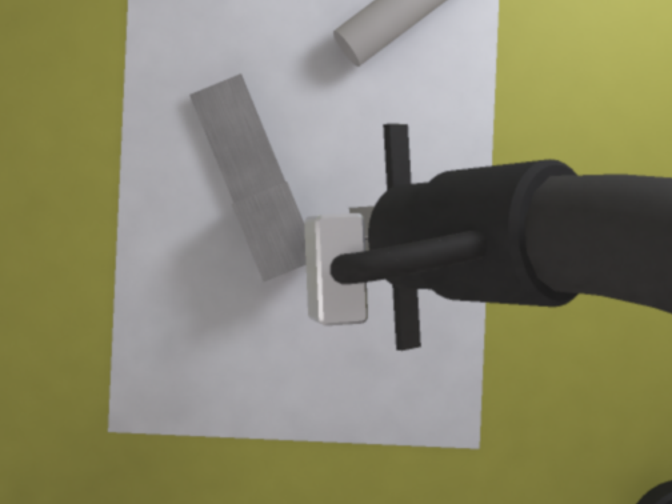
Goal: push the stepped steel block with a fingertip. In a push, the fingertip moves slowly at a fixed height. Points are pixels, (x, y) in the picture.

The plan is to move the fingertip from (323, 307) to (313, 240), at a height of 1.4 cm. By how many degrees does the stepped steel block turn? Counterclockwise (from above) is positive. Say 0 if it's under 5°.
10
